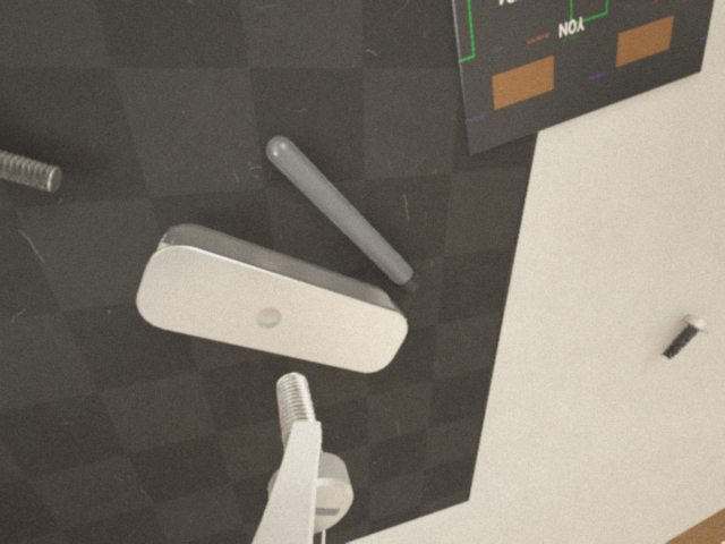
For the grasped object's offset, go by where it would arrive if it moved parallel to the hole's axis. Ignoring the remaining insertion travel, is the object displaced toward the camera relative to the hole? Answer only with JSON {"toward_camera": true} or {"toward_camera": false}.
{"toward_camera": true}
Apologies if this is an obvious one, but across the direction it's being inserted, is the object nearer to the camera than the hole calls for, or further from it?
nearer
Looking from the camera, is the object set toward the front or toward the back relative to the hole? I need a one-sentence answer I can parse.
It is set toward the front.
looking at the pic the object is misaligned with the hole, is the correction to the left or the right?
to the left
